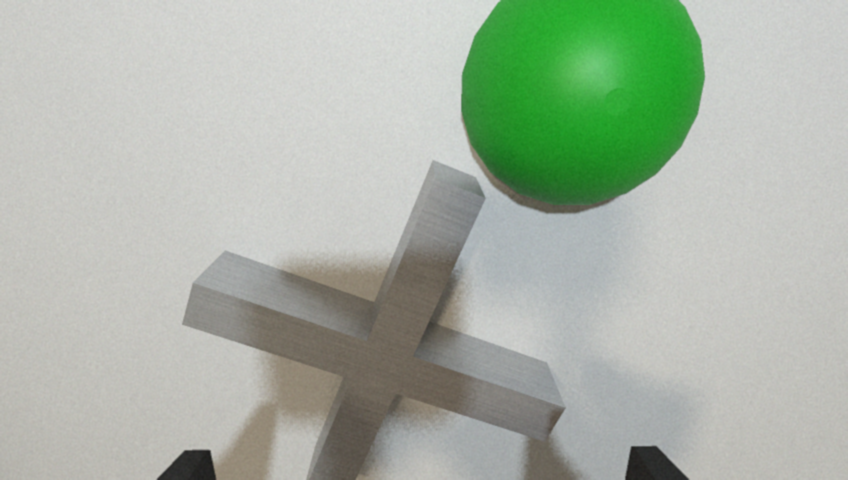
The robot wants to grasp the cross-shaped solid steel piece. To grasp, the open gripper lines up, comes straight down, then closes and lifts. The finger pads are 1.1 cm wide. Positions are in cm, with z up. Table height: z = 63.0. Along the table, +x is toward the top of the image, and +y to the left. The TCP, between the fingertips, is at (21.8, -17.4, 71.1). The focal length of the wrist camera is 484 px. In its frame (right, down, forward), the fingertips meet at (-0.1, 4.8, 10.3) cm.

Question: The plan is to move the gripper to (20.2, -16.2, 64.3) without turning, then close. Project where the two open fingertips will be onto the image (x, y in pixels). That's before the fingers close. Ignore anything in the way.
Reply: (262, 348) and (510, 346)

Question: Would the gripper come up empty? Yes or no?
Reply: No
